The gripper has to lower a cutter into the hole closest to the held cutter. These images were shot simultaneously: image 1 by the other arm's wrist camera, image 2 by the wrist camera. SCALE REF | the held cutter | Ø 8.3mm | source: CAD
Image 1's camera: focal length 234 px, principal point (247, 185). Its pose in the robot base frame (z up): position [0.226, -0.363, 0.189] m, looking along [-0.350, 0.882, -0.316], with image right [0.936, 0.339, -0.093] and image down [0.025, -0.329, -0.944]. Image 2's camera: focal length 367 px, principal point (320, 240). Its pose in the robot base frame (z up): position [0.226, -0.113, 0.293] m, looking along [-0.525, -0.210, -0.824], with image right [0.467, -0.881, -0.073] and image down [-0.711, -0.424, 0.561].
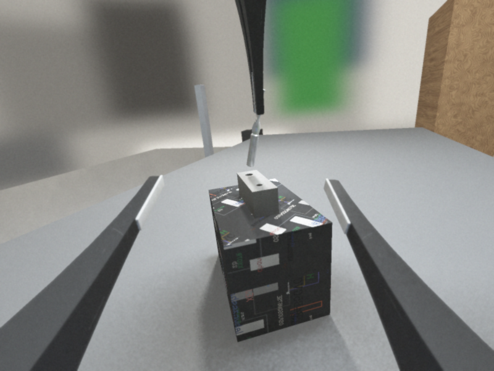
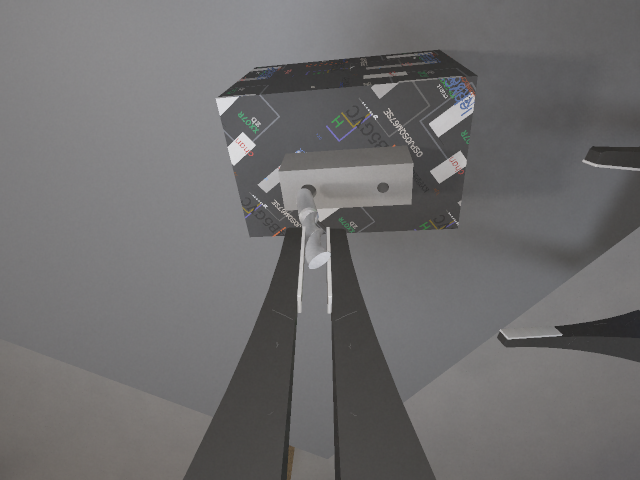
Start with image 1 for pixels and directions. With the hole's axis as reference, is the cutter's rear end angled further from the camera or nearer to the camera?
nearer
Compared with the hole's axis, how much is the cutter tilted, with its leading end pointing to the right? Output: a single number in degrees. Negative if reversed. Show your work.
Leading end at (250, 165)
50 mm back along its center line: (257, 118)
If it were straight, that would be at (245, 116)
The difference has a component of 11.7 px to the right
At about 1.02 px/mm, that's 11.7 / 1.02 = 11.5 mm
Its rear end leans asin(11.5 / 50) = 13° that way, so its leading end points to the left
Answer: -13
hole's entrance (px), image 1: (249, 174)
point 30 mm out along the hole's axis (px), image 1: (246, 146)
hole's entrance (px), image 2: (308, 191)
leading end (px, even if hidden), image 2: (303, 196)
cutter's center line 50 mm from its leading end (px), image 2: (312, 231)
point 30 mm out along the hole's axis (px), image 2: (301, 221)
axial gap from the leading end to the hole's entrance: 9.3 mm
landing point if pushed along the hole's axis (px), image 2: (305, 187)
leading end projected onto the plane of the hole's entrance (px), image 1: (250, 174)
